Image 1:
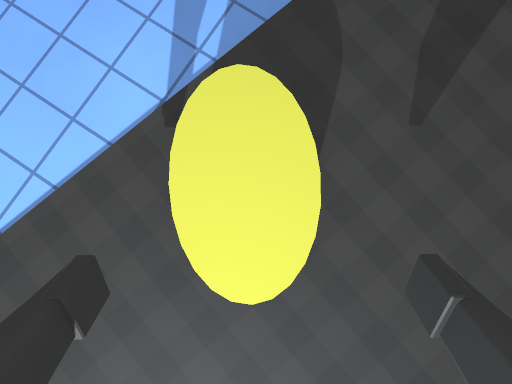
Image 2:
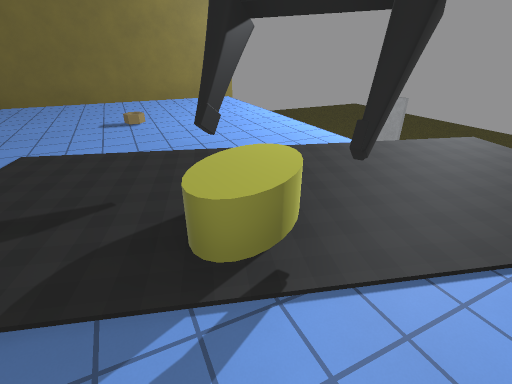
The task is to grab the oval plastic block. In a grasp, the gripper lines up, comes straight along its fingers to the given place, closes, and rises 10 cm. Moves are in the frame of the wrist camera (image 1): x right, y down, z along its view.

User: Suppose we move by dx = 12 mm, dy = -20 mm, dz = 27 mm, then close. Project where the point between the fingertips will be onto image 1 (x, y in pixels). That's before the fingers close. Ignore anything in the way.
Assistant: [281, 211]

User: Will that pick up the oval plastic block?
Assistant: Yes
